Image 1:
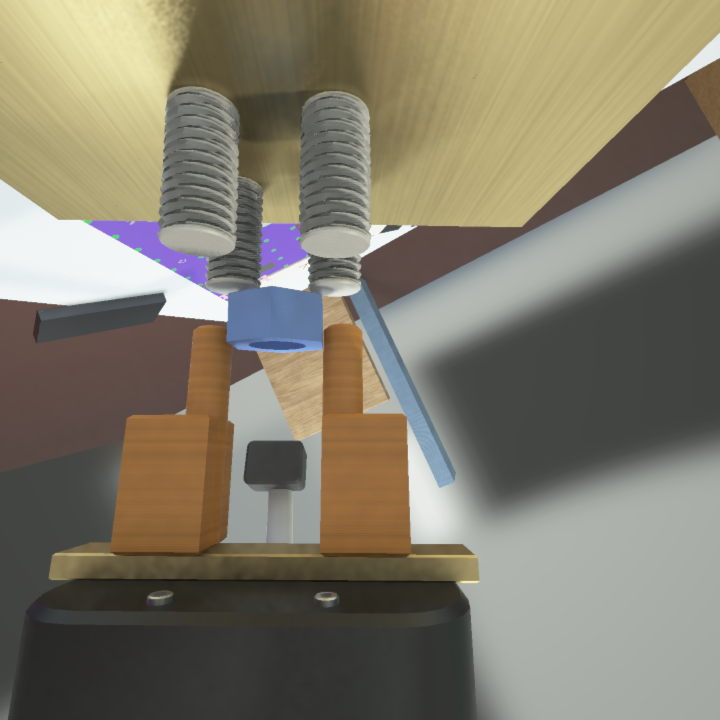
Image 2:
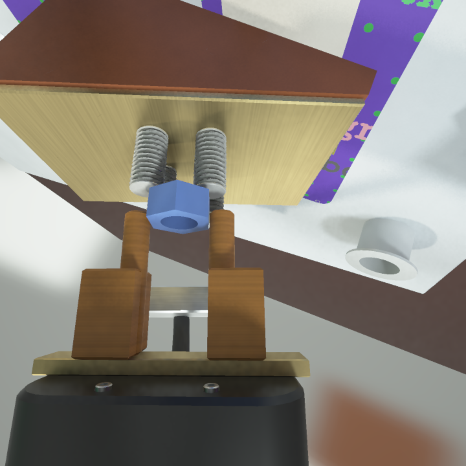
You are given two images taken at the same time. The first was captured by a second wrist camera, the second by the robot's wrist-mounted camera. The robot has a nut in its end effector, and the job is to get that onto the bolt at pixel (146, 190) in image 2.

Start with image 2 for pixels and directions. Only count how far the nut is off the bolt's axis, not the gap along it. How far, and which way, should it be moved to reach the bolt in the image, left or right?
15.7 mm left
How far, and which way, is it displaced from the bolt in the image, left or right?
15.7 mm right
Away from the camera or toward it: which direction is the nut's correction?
Away from the camera.
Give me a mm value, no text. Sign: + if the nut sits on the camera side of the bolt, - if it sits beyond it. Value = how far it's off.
4.7
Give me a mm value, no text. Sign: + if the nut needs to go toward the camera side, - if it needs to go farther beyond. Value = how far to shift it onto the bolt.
-4.7
